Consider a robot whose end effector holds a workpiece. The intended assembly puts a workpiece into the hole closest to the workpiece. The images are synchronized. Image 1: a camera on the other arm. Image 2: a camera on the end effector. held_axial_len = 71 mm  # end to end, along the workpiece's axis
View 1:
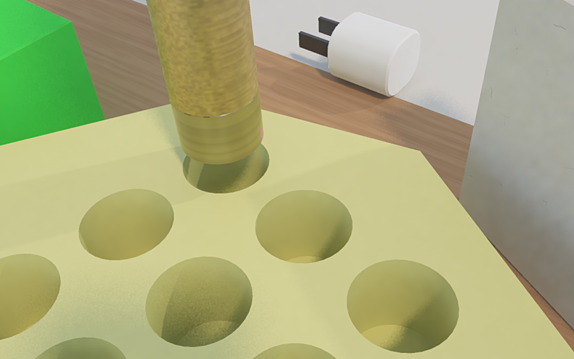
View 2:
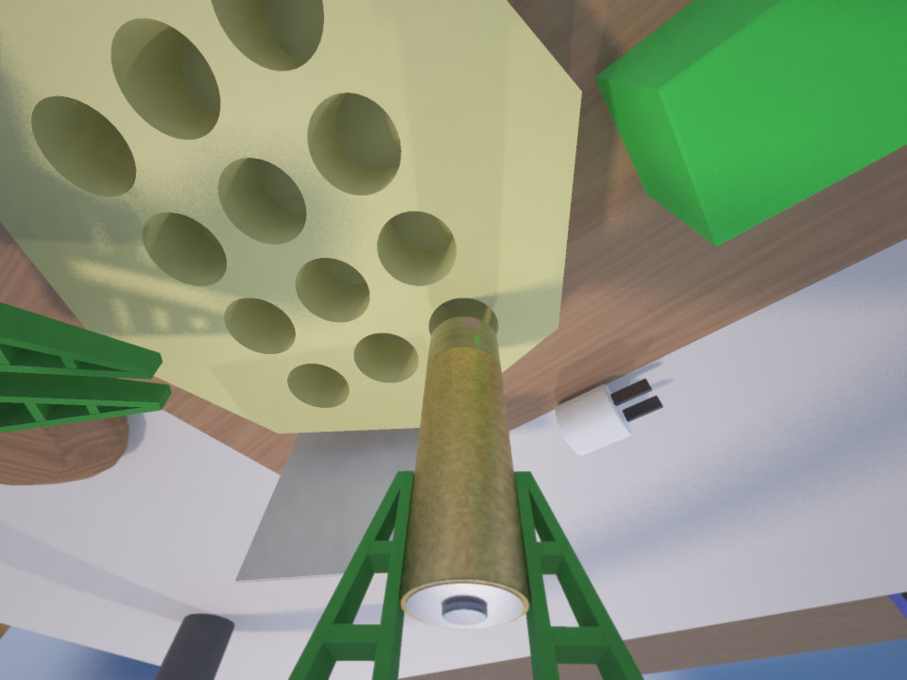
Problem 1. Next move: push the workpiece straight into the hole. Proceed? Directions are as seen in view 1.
Yes. It's lined up and straight, so push it straight in.

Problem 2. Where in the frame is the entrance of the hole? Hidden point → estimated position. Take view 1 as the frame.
x=226, y=162

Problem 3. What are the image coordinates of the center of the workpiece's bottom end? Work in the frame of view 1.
x=222, y=136

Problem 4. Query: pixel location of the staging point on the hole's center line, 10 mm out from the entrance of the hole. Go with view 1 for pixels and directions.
x=220, y=132

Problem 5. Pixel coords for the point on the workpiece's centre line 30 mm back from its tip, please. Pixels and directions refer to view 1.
x=203, y=30

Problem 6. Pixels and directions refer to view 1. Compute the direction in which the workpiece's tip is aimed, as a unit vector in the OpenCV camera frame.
[0.06, 0.71, 0.70]

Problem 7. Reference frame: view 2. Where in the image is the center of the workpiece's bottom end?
x=463, y=344

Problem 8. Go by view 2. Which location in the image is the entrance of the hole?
x=463, y=327

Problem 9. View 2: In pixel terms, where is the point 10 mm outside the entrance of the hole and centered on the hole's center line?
x=463, y=346

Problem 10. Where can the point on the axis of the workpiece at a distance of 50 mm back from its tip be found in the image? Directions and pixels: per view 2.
x=464, y=494

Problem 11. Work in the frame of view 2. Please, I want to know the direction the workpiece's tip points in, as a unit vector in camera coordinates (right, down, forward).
[0.02, -0.60, 0.80]

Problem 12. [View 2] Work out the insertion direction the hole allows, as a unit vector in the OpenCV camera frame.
[0.02, -0.60, 0.80]

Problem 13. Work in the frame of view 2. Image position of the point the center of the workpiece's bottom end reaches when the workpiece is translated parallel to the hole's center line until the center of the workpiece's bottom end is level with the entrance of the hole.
x=463, y=328

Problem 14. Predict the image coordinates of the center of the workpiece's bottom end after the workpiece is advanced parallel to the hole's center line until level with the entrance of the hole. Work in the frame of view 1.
x=226, y=162
